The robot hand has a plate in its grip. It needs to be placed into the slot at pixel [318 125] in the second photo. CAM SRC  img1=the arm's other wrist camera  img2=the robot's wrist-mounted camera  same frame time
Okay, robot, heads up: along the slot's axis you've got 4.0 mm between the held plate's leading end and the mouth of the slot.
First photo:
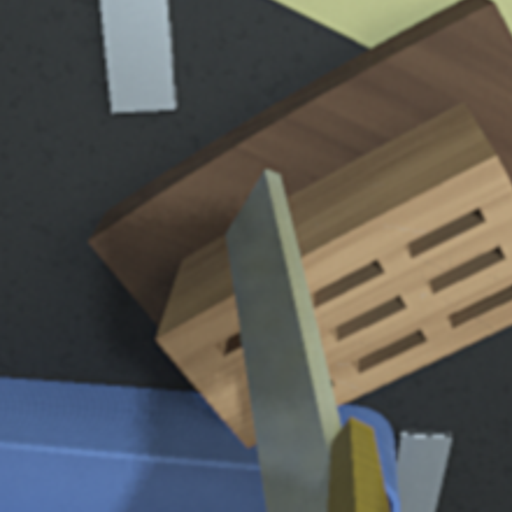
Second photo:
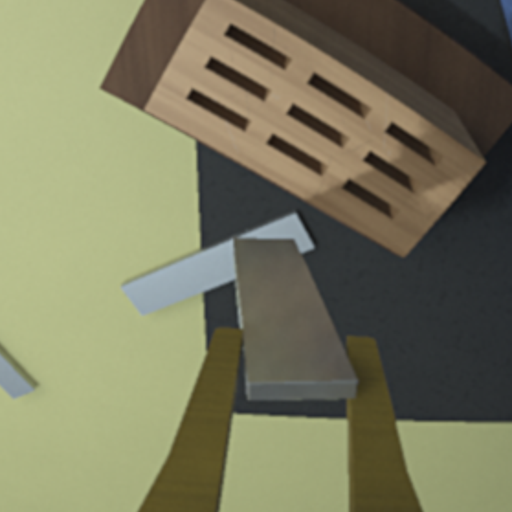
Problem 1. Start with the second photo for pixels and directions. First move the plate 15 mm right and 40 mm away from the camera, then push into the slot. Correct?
Not yet. That move goes the wrong way. Tilt the plate's back end 7 degrees left and 16 degrees away from the camera, pivoting on its tip. Roll it 29 degrees clockwise, as seen from its back end. Shift the plate 15 mm right and 40 mm towards the camera. Then push it straight in.
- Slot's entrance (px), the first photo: [367, 318]
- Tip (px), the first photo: [251, 204]
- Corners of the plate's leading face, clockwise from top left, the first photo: [264, 168], [279, 174], [239, 238], [225, 234]
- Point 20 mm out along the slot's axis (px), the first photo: [371, 363]
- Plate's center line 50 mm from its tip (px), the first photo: [283, 365]
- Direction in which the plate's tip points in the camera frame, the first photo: [-0.12, -0.79, 0.60]
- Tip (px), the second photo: [263, 243]
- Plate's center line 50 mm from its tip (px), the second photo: [278, 299]
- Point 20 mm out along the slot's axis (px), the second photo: [319, 152]
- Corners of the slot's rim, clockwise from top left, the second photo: [292, 102], [350, 137], [342, 148], [285, 114]
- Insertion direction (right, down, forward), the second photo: [0.07, -0.59, 0.80]
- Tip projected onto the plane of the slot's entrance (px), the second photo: [263, 237]
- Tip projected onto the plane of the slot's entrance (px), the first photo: [253, 198]
